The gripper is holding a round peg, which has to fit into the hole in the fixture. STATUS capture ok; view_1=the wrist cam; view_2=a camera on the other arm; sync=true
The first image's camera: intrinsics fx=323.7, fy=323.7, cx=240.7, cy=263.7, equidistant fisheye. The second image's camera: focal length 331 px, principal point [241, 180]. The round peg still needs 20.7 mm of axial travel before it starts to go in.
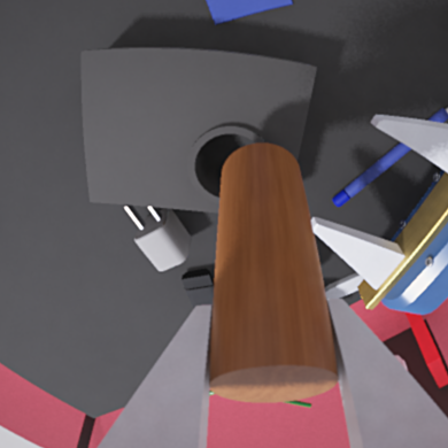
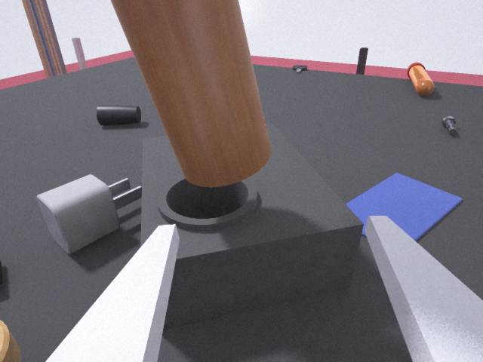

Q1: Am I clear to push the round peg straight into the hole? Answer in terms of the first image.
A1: No. Tilt the round peg's tail end 13 deg to the near side, pivoting on its tip. Shift the round peg 12.8 mm left and 4.3 mm to the far side. Then guide it straight in.
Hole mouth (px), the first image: [230, 167]
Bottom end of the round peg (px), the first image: [261, 176]
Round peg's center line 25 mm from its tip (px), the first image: [264, 220]
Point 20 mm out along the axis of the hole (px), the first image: [228, 186]
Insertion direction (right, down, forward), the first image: [0.00, -0.62, 0.78]
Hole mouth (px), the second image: [207, 193]
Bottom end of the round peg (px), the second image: [226, 158]
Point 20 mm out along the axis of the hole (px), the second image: [203, 148]
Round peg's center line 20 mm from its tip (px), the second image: [209, 104]
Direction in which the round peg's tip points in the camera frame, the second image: [0.23, 0.79, 0.57]
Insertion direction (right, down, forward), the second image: [0.02, 0.86, 0.52]
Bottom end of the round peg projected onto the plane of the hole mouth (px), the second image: [229, 208]
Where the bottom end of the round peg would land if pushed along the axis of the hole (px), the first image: [258, 158]
